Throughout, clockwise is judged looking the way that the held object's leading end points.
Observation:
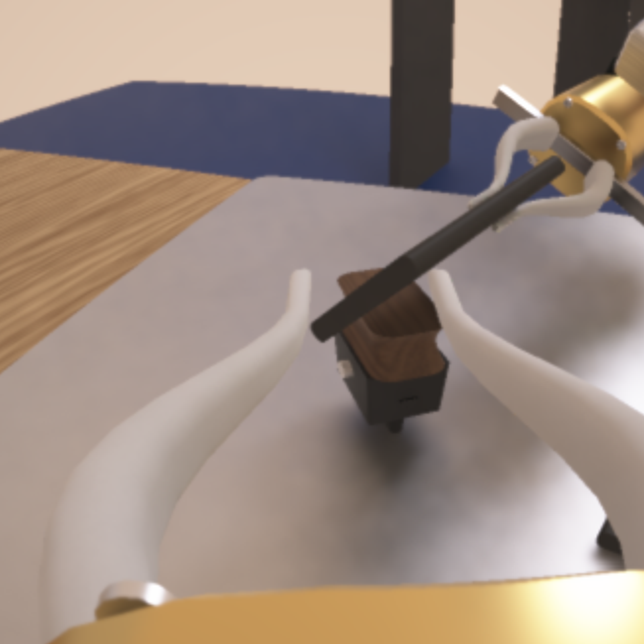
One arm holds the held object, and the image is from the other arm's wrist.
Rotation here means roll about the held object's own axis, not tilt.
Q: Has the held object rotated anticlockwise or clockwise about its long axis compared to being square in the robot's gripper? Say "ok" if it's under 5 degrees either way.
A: anticlockwise
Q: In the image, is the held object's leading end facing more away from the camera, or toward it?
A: toward
